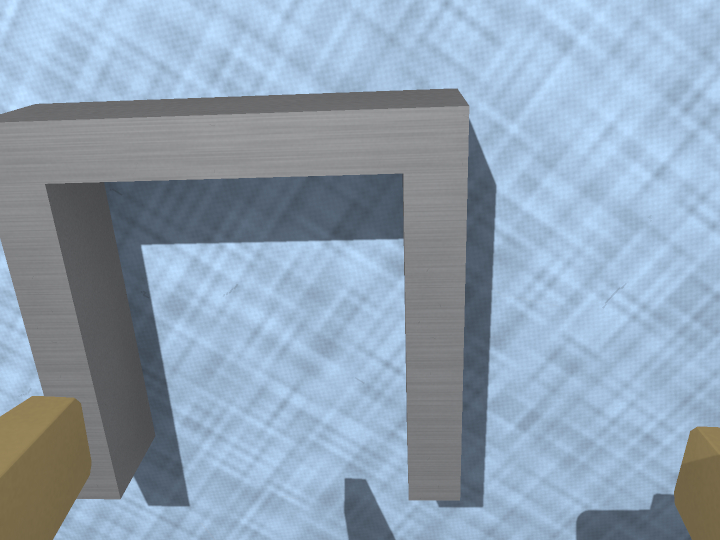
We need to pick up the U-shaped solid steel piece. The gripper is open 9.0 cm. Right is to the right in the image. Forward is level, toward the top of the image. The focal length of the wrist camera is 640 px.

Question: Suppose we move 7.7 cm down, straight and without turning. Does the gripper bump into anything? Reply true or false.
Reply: false

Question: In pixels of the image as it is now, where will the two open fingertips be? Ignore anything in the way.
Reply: (216, 251) and (559, 263)

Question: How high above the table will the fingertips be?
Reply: 2.7 cm

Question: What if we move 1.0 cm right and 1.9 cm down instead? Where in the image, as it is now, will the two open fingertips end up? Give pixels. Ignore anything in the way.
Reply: (188, 370) and (698, 393)

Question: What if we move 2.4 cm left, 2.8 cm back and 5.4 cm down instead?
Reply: (107, 386) and (469, 402)
